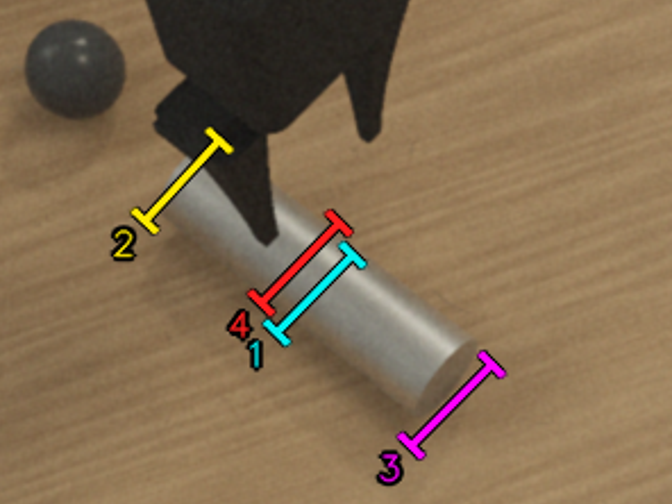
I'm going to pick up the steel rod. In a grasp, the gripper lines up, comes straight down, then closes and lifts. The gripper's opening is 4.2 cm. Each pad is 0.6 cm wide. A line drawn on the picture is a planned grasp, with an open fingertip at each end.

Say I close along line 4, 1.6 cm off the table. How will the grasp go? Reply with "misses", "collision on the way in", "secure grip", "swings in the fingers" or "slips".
secure grip
